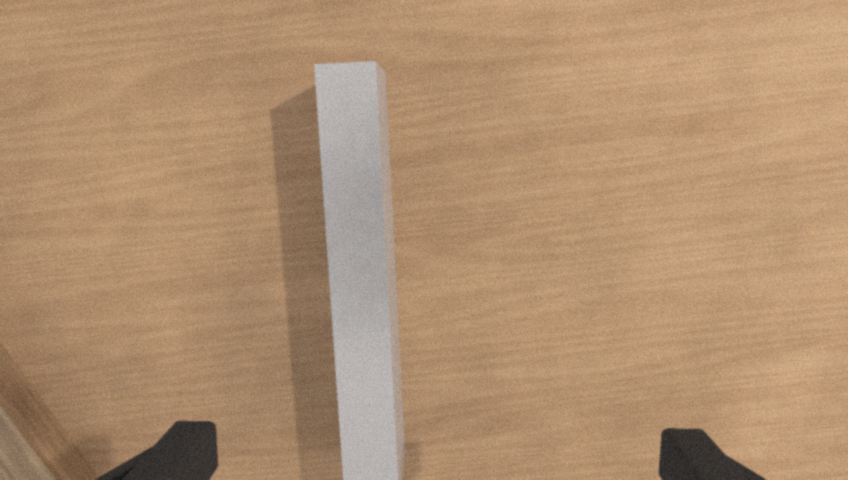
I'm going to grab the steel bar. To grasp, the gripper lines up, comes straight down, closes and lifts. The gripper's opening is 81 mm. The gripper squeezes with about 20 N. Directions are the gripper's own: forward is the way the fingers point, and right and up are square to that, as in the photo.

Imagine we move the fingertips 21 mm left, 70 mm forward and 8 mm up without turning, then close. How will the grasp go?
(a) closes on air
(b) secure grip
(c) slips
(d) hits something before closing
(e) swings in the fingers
b
